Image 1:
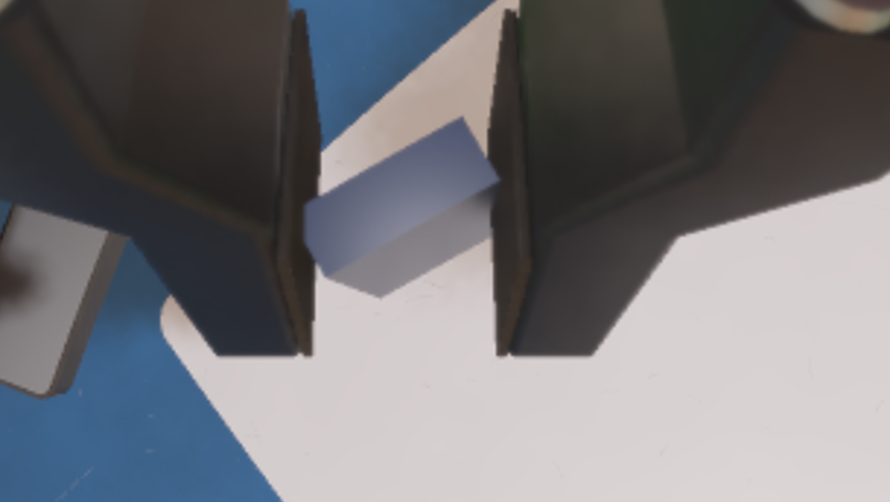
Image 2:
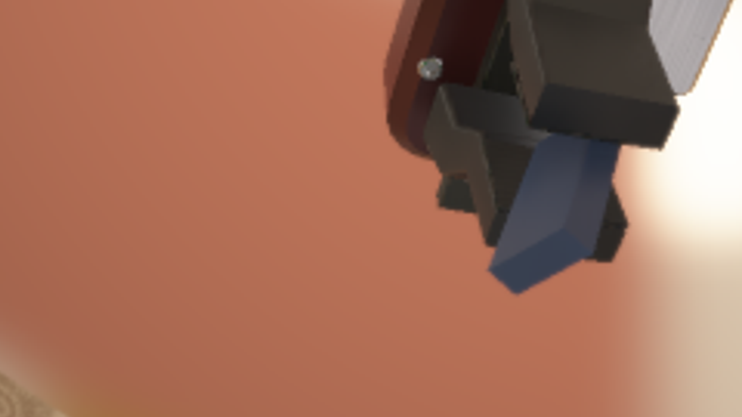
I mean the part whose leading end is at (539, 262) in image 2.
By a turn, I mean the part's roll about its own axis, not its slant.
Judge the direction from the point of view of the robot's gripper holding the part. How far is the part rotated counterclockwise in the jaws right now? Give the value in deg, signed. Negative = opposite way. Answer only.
29

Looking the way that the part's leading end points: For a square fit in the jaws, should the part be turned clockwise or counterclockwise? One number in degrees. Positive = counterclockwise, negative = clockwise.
-29

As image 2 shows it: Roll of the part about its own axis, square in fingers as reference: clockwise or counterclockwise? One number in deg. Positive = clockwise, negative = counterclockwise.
29

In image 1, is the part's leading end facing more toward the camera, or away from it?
away
